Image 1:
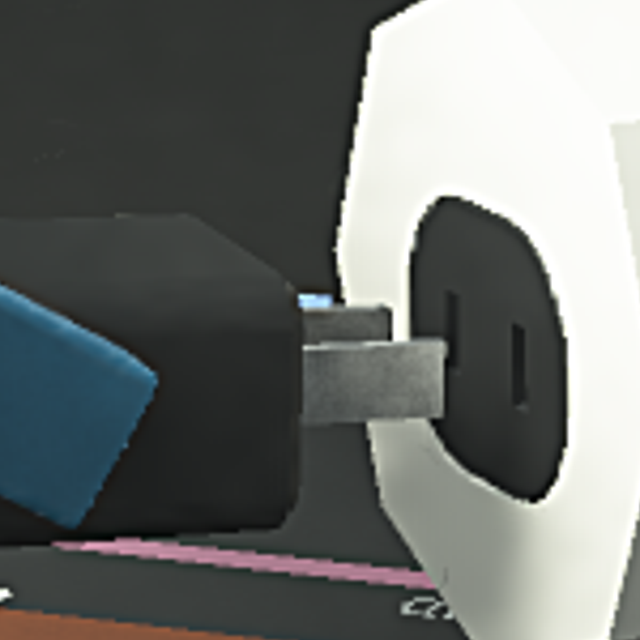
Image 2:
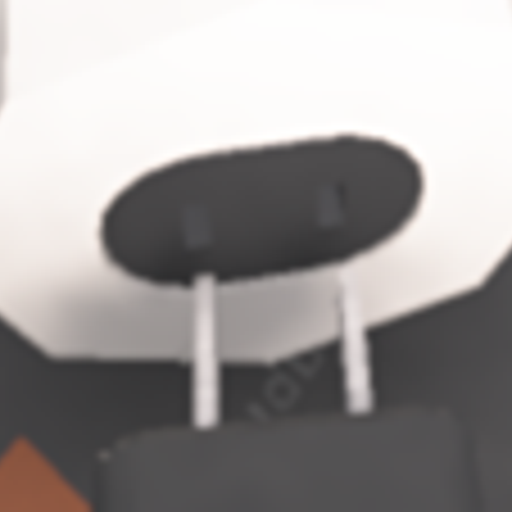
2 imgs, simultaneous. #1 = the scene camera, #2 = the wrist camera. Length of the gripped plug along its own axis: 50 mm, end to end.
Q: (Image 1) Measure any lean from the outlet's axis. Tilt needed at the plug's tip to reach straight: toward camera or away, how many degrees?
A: Away, 3°

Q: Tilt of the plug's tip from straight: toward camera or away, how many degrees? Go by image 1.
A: Toward, 3°

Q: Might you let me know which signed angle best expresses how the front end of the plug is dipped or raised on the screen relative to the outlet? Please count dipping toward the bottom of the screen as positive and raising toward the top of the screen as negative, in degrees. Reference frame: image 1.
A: +4°

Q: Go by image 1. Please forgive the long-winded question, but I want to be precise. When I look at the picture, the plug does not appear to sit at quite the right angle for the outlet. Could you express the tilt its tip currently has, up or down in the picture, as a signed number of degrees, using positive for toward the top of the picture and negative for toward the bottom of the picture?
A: -4°

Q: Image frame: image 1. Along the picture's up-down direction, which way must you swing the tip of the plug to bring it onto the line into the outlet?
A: Upward
